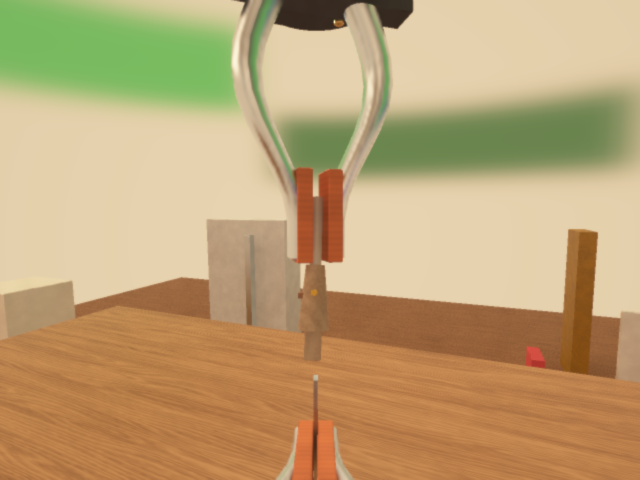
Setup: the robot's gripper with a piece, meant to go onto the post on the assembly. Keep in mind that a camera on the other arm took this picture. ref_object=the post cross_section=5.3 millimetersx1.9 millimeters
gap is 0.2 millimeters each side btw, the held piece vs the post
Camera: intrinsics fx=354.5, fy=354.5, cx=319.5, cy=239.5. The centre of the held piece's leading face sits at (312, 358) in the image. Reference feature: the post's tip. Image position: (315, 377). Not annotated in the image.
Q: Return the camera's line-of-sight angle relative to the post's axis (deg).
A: 67°
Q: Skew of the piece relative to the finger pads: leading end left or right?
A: Left
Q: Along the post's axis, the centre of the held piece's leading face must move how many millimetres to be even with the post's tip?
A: 8.3 mm
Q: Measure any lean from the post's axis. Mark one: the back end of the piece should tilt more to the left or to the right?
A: left
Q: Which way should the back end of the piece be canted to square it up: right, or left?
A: It should be canted left.
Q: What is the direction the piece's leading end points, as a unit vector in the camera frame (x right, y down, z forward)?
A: [-0.03, 0.99, -0.13]
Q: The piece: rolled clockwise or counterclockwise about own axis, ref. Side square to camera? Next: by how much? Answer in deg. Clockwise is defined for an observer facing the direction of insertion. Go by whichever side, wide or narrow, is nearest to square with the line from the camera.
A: Clockwise, 2°
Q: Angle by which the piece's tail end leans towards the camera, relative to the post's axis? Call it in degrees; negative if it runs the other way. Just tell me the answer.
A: -9
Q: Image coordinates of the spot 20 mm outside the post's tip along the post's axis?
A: (315, 330)
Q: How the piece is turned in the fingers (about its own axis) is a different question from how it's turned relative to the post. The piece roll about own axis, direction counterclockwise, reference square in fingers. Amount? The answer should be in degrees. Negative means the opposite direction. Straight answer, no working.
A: -17
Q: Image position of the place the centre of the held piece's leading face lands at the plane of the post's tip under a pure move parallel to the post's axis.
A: (312, 377)
